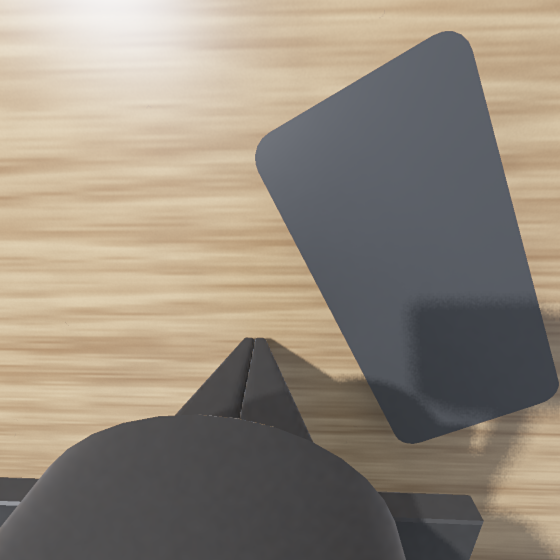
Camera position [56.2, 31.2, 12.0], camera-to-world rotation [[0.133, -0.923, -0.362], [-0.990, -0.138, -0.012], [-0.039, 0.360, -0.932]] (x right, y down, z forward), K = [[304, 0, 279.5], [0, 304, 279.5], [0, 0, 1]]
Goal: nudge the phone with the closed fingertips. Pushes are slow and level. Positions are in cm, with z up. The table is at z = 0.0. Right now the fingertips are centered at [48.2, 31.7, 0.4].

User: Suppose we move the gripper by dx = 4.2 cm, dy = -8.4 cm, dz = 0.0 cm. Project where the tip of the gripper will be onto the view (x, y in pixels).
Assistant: [472, 291]

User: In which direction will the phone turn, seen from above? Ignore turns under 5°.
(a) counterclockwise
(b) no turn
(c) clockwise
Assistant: a
